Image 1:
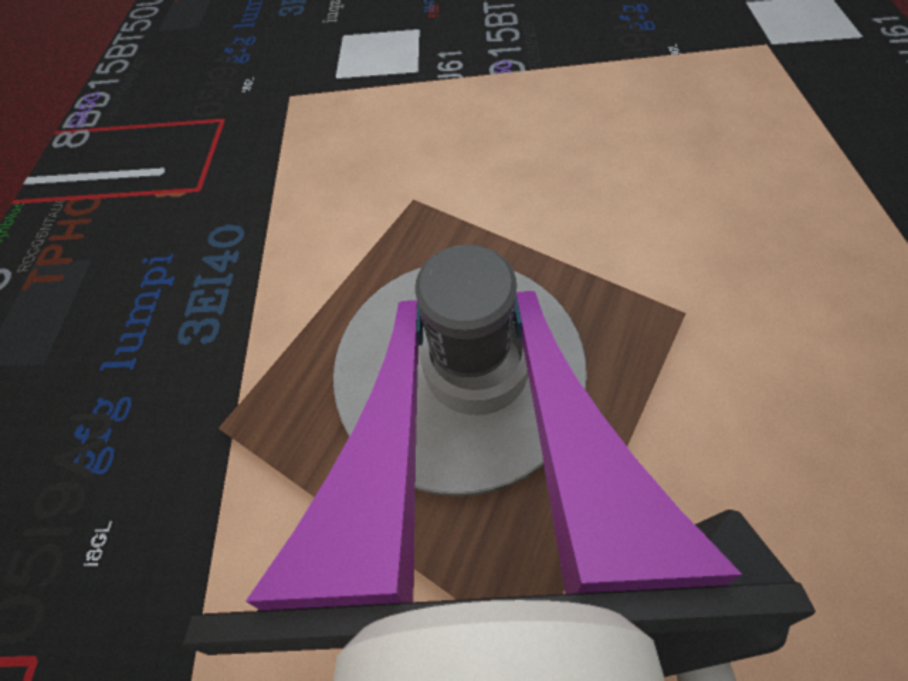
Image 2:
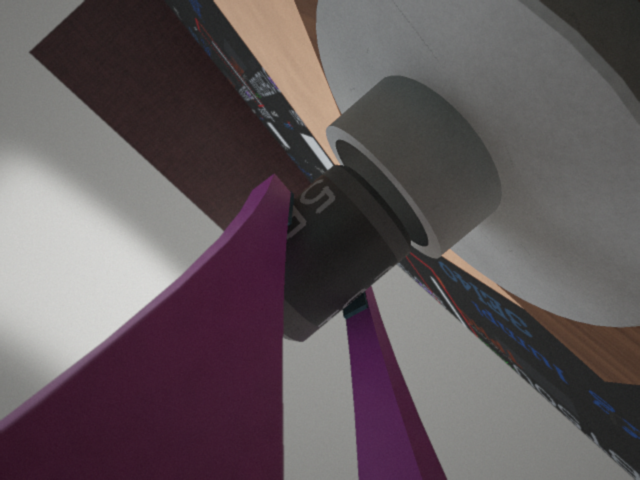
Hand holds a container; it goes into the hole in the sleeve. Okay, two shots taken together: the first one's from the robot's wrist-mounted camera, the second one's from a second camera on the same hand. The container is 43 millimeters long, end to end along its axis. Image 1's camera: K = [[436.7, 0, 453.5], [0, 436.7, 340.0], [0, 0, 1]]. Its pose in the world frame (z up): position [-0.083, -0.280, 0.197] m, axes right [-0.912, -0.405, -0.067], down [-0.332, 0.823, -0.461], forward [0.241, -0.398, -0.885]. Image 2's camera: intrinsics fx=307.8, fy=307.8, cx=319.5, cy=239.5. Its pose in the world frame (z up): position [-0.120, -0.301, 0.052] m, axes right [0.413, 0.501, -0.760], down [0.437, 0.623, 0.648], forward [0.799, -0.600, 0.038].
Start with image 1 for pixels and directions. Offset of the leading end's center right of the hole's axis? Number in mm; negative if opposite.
-2

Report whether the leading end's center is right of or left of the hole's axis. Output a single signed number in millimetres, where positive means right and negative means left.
-2

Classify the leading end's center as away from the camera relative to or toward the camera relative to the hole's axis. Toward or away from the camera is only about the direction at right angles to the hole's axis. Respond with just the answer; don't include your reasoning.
away

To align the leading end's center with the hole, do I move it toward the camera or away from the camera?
toward
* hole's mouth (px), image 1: [475, 346]
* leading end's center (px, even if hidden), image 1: [469, 341]
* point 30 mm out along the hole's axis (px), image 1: [473, 308]
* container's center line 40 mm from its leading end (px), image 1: [465, 286]
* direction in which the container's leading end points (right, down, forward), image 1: [0.07, 0.46, 0.88]
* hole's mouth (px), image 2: [379, 195]
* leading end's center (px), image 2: [375, 205]
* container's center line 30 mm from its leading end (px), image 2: [298, 270]
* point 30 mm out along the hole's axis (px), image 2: [300, 262]
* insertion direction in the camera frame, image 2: [0.76, -0.65, -0.04]
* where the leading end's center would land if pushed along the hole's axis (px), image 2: [381, 199]
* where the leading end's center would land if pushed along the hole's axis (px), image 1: [469, 344]

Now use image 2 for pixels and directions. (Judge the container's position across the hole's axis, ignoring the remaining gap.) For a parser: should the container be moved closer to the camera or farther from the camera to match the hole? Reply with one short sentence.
It should be moved closer to the camera.

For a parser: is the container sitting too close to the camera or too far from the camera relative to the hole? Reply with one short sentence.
It is too far from the camera.
